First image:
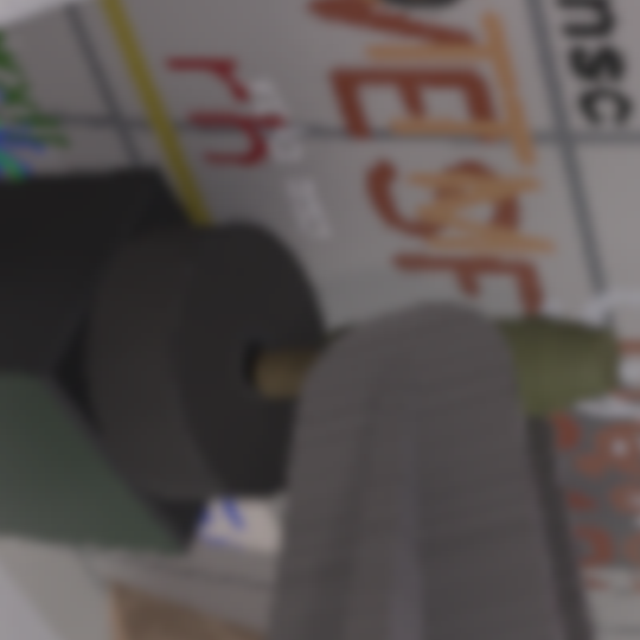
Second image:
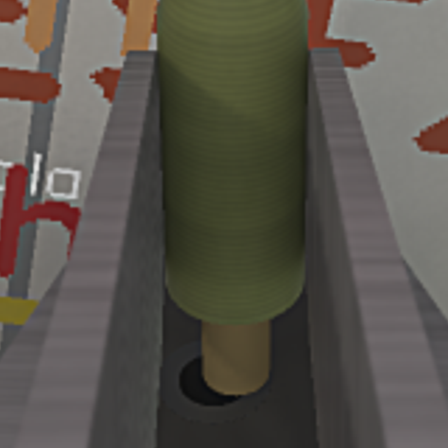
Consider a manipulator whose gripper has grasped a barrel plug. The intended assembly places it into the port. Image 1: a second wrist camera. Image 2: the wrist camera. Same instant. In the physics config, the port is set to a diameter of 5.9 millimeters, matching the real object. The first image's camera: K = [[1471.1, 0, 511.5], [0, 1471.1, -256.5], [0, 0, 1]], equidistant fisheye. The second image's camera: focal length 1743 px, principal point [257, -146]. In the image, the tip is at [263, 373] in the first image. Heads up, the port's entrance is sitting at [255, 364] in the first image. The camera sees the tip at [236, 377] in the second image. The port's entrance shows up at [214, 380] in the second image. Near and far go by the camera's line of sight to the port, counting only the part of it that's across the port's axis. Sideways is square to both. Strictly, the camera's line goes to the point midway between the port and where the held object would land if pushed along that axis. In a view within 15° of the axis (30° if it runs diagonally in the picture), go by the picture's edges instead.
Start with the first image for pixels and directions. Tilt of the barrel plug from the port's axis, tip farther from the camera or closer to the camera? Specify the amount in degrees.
0°

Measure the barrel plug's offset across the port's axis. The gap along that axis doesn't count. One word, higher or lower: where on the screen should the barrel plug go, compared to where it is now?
higher

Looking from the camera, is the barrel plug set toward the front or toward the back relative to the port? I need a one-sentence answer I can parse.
It is set toward the back.

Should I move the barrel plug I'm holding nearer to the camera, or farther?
I should move it nearer.
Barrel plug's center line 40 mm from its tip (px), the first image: [582, 361]
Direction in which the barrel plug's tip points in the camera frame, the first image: [-0.91, 0.21, 0.35]
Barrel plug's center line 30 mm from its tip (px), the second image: [233, 80]
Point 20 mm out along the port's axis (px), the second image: [210, 188]
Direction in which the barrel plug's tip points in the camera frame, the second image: [0.00, 0.88, 0.47]
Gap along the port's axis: 0.2 mm
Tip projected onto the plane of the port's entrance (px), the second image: [236, 379]
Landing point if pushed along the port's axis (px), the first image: [262, 373]
